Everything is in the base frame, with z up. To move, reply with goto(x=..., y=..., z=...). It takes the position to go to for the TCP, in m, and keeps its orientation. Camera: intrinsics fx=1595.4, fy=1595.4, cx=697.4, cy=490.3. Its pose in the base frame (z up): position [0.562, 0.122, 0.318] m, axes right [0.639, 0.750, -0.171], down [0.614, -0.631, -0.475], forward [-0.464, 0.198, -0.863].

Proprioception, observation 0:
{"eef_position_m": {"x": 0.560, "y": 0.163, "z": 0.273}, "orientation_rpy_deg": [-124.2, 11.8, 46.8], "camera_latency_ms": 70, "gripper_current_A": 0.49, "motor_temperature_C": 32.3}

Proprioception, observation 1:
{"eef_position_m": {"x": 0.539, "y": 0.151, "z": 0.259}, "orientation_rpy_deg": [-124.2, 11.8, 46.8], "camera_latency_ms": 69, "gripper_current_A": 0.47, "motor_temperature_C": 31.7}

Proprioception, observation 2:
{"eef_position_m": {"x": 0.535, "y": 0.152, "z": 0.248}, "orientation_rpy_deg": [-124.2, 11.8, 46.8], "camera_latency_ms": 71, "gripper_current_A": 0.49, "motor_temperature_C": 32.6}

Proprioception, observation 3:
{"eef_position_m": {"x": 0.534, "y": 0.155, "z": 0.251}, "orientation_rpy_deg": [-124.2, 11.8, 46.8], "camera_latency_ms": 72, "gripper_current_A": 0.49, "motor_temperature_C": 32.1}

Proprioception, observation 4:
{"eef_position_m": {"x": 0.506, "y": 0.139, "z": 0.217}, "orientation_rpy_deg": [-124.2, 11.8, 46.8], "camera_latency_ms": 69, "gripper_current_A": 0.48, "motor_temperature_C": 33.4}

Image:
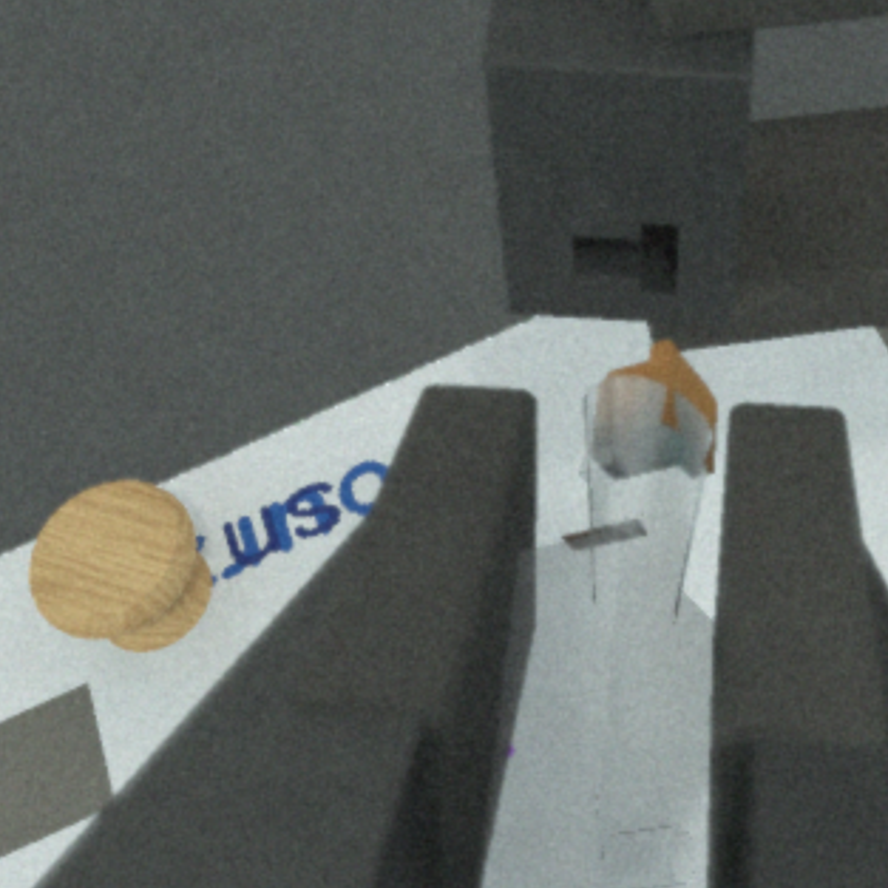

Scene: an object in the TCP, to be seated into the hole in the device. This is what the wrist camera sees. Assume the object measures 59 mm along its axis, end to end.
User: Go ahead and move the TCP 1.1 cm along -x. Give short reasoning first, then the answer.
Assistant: Now at {"x": 0.506, "y": 0.139, "z": 0.217}
Move by {"x": -0.011, "y": 0.000, "z": 0.000}
x: 0.506 - 0.011 = 0.495
y: 0.139 + 0.000 = 0.139
z: 0.217 + 0.000 = 0.217
=> goto(x=0.495, y=0.139, z=0.217)

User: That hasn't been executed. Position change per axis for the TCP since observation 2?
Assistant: {"x": -0.029, "y": -0.013, "z": -0.031}

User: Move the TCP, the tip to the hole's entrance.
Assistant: goto(x=0.495, y=0.145, z=0.216)
